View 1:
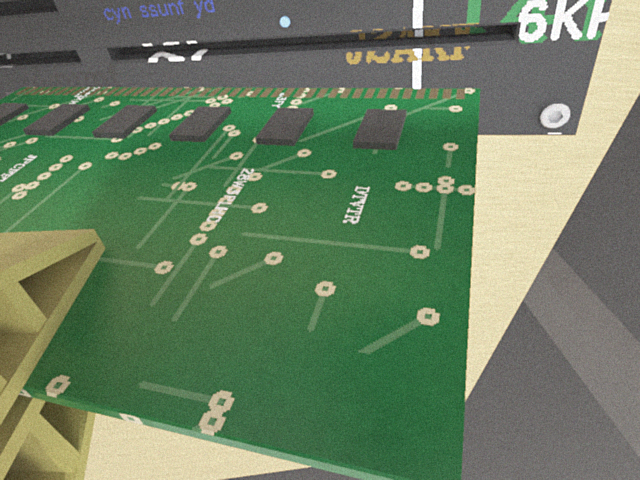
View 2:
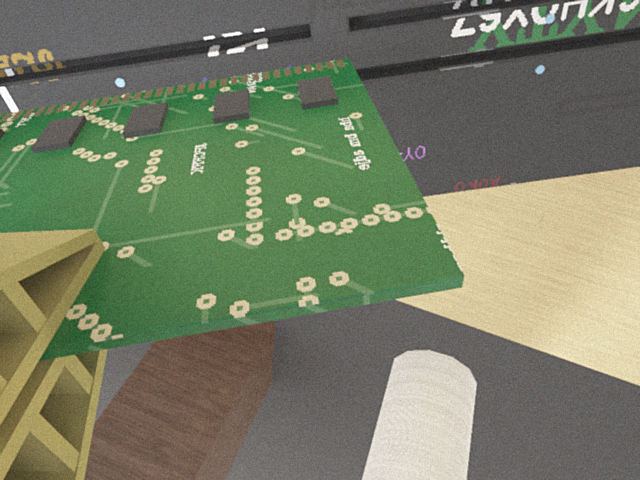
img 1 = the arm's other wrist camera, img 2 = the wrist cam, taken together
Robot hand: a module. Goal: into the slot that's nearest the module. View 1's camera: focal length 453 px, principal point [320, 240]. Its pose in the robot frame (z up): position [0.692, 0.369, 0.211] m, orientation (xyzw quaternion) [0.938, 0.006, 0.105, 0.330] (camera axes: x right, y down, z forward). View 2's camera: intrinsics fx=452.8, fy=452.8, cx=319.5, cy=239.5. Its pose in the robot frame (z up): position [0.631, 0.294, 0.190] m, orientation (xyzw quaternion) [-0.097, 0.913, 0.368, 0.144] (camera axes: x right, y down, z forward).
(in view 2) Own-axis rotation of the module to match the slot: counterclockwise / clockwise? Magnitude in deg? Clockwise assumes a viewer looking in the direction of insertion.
Counterclockwise, 1 degree

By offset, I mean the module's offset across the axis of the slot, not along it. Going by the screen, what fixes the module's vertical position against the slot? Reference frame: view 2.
Bring it lower

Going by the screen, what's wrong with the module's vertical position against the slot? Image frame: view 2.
It's high
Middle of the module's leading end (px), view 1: [218, 91]
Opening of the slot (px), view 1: [289, 45]
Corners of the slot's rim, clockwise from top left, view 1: [108, 48], [512, 25], [509, 41], [113, 61]
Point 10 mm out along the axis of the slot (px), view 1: [276, 62]
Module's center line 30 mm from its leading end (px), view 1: [123, 183]
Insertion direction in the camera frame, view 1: [0.22, -0.65, 0.72]
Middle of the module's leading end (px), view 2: [112, 99]
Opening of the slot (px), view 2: [111, 61]
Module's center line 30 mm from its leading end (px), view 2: [64, 186]
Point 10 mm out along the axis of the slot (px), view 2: [98, 77]
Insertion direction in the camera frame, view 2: [-0.07, -0.64, 0.76]
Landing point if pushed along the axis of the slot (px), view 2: [141, 57]
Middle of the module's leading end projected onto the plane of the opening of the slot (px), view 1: [259, 46]

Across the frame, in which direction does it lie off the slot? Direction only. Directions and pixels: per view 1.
left

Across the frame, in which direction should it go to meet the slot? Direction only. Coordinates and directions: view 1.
right
